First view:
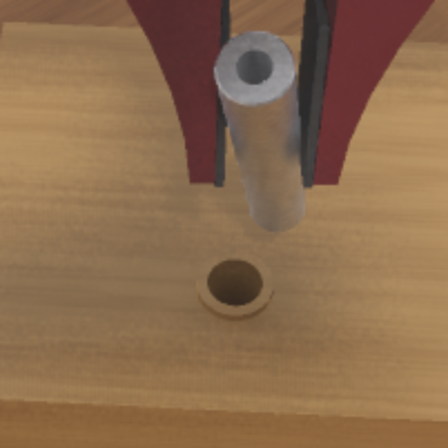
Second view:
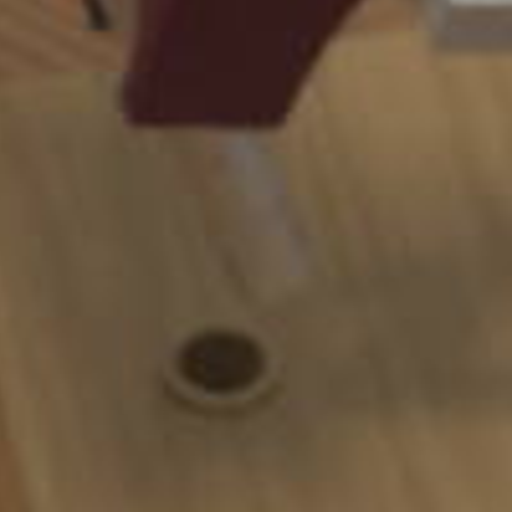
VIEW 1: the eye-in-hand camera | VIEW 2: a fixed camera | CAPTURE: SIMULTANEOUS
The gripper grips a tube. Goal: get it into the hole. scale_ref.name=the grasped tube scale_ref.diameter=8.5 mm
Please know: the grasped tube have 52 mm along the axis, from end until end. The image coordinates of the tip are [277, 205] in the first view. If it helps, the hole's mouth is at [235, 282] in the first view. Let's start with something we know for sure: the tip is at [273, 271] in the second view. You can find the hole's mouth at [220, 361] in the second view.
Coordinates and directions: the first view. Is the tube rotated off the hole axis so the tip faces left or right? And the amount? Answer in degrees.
5° right

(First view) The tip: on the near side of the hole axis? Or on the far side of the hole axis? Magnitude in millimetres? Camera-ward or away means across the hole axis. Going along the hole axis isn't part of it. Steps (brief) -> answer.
The first view: tip at [277, 205], hole at [235, 282]
The second view: tip at [273, 271], hole at [220, 361]
Let g be the gap along the axis, d the offset away from the first view's camera, and s the offset to the right in the first view
s ≈ 5.3 mm
In the first view it looks 12.0 mm out along the axis: 0.54 g + 0.84 d - 0.02 s = 12.0
In the second view it looks 8.7 mm out along the axis: 0.71 g + 0.12 d - 0.69 s = 8.7
Solving: g = 16.8 mm, d = 3.6 mm
=> 3.6 mm to the far side

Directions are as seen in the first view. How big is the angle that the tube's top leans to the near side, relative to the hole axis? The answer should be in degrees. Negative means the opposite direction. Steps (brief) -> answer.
If it were straight, the tube would be seen about 37° from end-on
It's seen about 16° from end-on
Its top leans 37 - 16 = 21° to the near side, so its tip points to the far side
=> 21

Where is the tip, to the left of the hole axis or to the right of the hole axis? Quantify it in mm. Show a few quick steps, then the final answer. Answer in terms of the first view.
Tip at [277, 205], hole at [235, 282]
Gap along the axis ≈ 16.8 mm
Pushed straight in, it lands at [269, 266]
Its miss has a component of 32.6 px right
Scale that way ≈ 6.21 px/mm
Offset = 32.6 / 6.21 = 5.2 mm
=> 5.2 mm right

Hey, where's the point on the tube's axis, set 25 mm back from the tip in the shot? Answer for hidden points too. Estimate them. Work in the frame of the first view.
[268, 150]

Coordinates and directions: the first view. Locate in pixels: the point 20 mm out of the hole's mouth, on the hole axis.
[241, 208]

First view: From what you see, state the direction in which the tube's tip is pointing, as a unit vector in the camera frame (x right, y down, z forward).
[0.10, 0.25, 0.96]

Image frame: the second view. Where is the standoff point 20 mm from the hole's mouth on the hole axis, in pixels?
[228, 211]

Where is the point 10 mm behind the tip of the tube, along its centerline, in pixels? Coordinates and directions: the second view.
[239, 195]

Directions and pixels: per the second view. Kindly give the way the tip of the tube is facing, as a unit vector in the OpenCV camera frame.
[0.39, 0.59, 0.71]

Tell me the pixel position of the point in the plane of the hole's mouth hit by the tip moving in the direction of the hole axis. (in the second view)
[265, 396]

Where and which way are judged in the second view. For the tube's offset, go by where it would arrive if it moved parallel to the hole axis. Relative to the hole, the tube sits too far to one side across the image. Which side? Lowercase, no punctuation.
right
